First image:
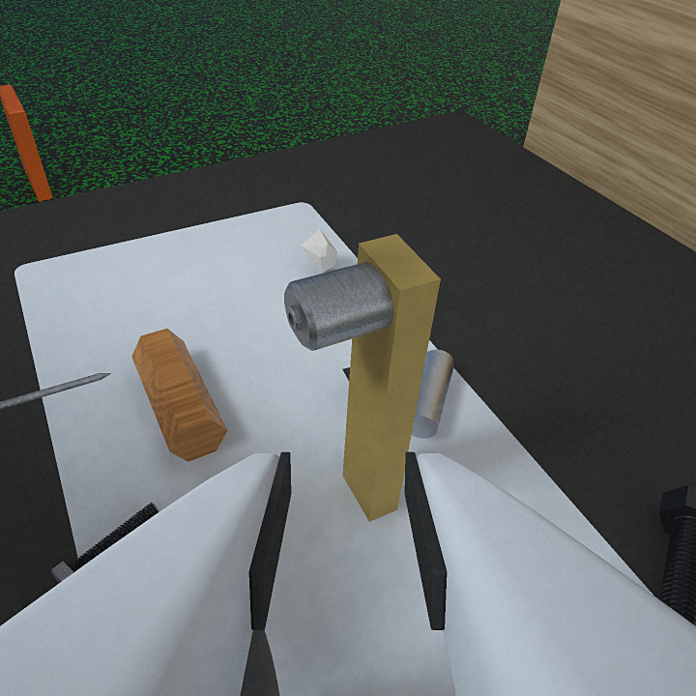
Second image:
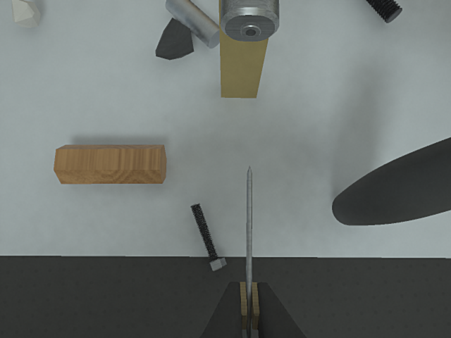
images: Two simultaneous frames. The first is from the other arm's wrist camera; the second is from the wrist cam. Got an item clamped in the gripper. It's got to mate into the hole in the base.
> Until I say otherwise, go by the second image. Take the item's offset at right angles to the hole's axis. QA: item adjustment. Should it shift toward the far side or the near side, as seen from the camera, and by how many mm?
Near side, 1 mm
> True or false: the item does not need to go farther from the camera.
True
